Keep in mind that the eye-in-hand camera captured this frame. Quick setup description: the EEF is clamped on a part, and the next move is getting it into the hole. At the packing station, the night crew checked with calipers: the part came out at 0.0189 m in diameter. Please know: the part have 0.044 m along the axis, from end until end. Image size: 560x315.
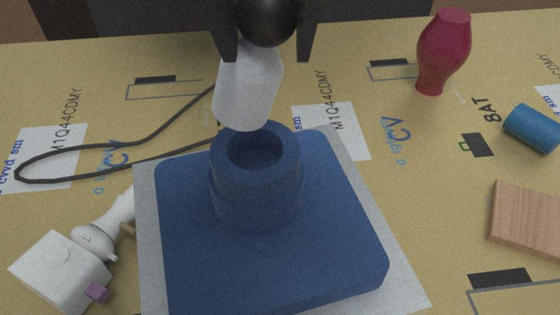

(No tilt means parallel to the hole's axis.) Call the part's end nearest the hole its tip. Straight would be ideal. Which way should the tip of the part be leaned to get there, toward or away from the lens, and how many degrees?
Toward the lens, 2°

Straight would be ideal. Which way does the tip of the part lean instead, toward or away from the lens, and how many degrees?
Away from the lens, 2°

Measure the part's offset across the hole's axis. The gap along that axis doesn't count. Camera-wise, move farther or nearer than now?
Nearer

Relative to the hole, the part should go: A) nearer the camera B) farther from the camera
A

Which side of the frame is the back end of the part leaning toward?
Right

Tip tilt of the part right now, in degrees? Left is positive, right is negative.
+16°

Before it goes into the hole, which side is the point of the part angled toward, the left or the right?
It's angled toward the left.

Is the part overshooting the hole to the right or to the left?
left
